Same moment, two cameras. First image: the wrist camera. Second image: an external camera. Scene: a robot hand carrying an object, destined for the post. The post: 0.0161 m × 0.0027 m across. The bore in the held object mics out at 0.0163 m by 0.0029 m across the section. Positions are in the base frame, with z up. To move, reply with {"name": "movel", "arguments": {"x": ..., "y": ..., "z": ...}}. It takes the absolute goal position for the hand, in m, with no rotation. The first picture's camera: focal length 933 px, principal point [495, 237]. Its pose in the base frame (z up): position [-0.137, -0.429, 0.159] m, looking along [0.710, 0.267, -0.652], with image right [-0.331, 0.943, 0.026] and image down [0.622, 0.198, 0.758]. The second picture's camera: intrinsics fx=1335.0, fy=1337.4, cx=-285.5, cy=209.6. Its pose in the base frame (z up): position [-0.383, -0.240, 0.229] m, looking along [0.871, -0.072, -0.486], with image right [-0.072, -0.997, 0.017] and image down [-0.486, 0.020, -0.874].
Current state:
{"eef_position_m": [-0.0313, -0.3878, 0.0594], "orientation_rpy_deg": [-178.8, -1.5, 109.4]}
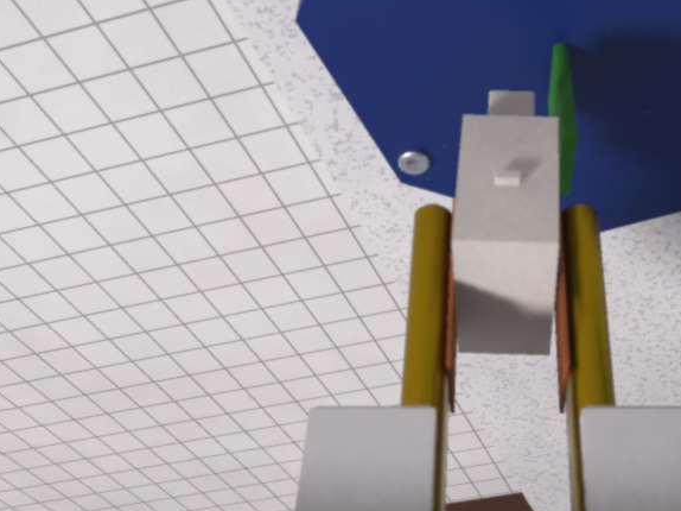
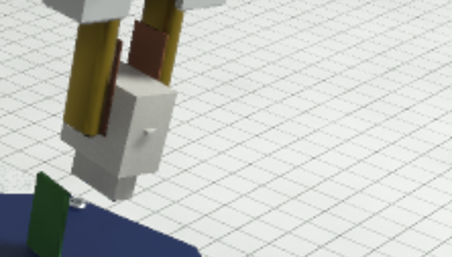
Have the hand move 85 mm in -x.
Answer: {"name": "movel", "arguments": {"x": -0.1163, "y": -0.3878, "z": 0.0594}}

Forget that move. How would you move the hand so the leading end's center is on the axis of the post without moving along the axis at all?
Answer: {"name": "movel", "arguments": {"x": -0.0261, "y": -0.3750, "z": 0.0594}}

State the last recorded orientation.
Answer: [-178.8, -1.5, 109.4]
